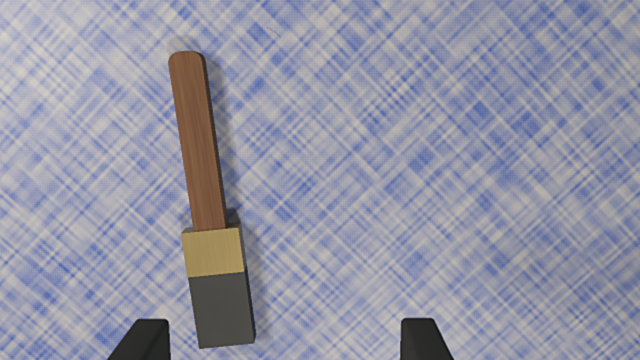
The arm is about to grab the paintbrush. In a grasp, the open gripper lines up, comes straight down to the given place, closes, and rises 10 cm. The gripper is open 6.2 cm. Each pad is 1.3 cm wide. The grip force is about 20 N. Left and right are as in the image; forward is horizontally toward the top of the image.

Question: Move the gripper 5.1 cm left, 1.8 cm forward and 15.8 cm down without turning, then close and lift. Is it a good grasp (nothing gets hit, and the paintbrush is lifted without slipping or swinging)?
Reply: No.
